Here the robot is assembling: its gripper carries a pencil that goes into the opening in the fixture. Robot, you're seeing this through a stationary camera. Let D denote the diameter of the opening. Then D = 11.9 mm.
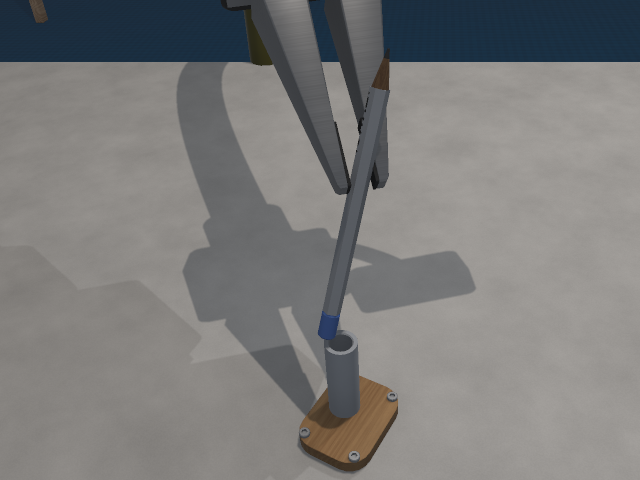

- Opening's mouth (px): (340, 342)
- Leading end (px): (326, 336)
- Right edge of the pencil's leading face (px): (333, 337)
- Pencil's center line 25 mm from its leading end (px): (335, 292)
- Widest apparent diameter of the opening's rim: 24 px
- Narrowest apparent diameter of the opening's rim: 17 px
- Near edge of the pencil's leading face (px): (326, 339)
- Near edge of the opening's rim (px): (341, 350)
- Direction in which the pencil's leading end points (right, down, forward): [-0.18, 0.91, 0.37]
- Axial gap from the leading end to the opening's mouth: 3 mm
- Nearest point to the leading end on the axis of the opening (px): (340, 337)
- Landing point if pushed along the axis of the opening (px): (326, 341)
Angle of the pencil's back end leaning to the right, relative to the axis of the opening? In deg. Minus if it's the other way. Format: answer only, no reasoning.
14
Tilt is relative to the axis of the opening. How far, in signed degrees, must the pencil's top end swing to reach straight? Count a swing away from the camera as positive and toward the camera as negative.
-15°
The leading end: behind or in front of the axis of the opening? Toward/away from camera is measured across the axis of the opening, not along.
Behind
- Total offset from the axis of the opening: 7 mm
